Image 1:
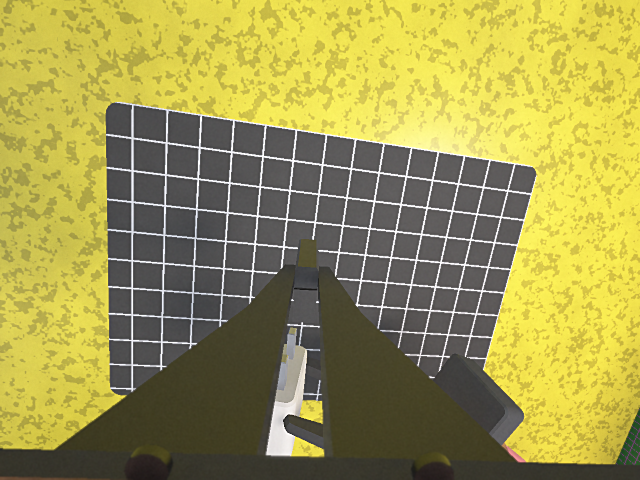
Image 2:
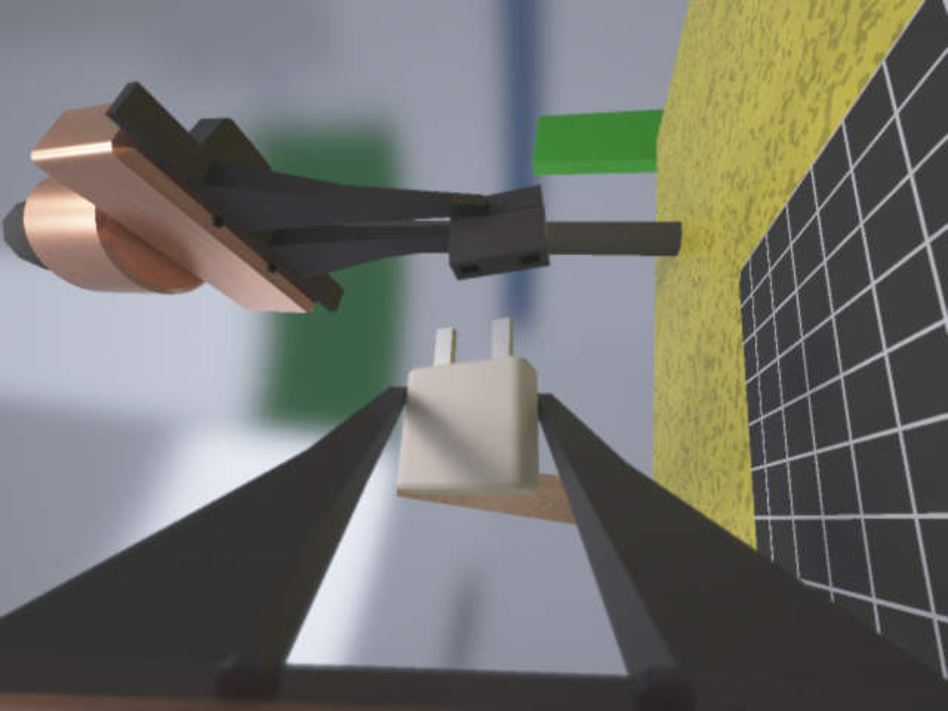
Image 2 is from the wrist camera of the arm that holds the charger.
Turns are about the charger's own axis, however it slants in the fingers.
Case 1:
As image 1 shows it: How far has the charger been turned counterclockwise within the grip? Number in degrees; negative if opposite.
-24

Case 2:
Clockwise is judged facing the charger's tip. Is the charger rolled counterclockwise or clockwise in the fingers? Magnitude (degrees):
24 degrees clockwise

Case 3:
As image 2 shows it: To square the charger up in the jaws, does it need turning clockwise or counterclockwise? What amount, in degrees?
24 degrees clockwise
